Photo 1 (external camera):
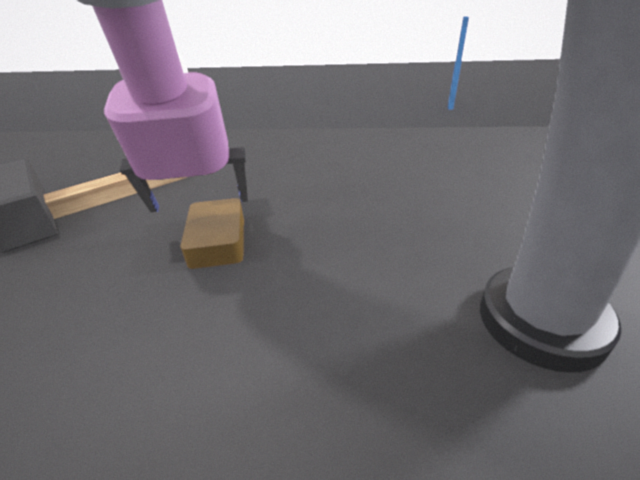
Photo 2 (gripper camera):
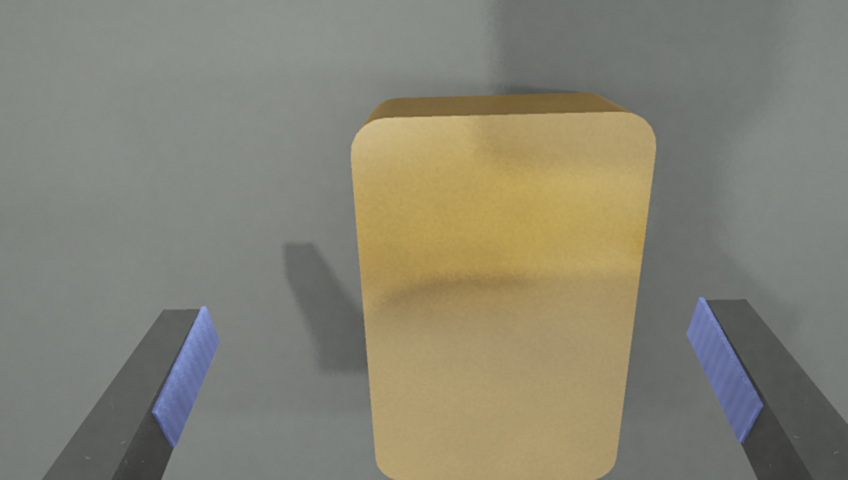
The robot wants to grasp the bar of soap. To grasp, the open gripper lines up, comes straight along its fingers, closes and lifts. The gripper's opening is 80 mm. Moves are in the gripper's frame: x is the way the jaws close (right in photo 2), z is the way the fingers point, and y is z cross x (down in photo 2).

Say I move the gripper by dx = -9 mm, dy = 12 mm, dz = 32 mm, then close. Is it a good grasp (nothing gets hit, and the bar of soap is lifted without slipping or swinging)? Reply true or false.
false

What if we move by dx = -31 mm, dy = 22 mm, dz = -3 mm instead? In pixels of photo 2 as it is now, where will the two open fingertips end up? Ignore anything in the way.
(82, 419) and (499, 415)

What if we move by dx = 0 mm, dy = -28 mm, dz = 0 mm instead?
(156, 184) and (740, 168)

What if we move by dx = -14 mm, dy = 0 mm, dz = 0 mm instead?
(130, 325) and (603, 317)

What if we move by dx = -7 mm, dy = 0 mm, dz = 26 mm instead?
(217, 234) and (608, 225)

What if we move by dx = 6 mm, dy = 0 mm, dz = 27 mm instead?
(281, 229) and (671, 219)
